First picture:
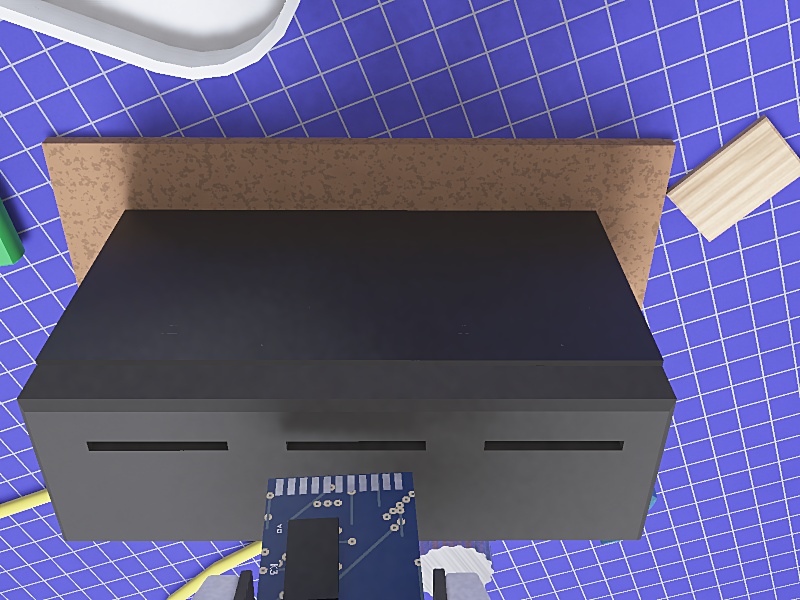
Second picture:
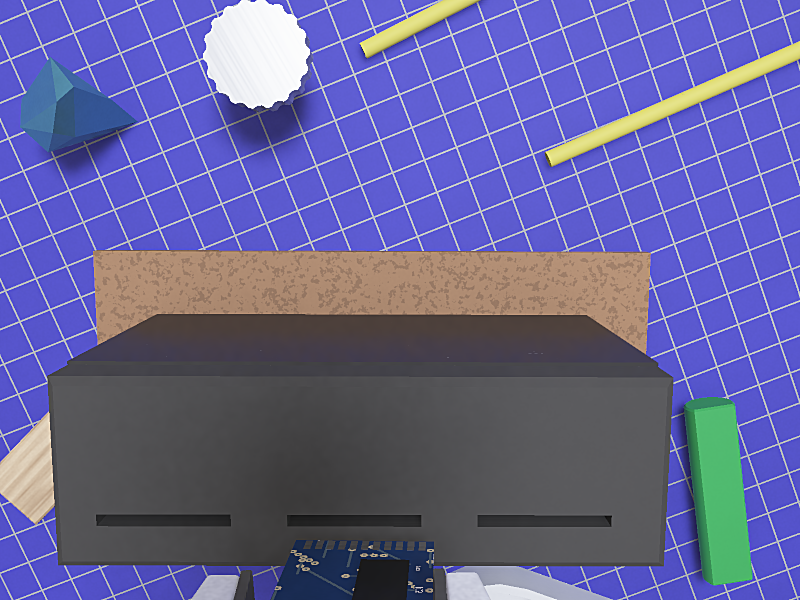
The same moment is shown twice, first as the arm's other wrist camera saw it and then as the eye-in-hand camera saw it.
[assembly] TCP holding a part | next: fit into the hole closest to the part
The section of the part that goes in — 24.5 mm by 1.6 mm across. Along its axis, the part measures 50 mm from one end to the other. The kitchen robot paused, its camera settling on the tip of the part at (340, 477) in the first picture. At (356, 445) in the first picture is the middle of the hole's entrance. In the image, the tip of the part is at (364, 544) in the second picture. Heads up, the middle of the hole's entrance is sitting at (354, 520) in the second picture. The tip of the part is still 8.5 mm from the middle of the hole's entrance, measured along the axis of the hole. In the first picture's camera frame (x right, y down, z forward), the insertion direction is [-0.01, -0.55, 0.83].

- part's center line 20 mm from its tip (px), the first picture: (340, 577)
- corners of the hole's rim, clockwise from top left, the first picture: (285, 441), (426, 441), (425, 450), (286, 450)
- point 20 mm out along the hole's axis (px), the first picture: (351, 534)
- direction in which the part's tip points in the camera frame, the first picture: [-0.06, -0.58, 0.82]
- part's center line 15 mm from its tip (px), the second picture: (356, 583)
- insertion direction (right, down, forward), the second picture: [0.00, -0.14, 0.99]
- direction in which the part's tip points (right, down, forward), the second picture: [0.05, -0.11, 0.99]
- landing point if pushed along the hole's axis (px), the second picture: (366, 524)
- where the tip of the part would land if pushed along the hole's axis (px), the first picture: (343, 442)

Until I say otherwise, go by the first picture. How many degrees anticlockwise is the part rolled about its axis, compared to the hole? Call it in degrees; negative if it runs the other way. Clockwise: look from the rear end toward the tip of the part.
1

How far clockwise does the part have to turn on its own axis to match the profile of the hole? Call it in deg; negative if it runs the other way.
1

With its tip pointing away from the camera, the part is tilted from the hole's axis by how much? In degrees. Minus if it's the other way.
-1

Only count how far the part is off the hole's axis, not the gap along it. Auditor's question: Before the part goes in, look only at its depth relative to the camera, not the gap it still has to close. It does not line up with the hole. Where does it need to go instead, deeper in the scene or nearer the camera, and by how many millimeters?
Deeper in the scene, 0.6 mm

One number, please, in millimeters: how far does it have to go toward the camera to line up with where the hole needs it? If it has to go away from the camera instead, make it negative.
-0.6 mm

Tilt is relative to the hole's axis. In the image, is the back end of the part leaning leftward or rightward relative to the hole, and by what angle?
Rightward, 3°

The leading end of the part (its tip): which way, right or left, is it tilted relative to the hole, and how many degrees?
Left, 3°

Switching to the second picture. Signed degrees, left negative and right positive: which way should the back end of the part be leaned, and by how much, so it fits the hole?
+3°

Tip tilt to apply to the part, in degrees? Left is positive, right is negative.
+3°

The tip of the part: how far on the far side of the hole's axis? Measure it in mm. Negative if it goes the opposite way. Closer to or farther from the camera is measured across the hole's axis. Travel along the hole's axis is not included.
0.5
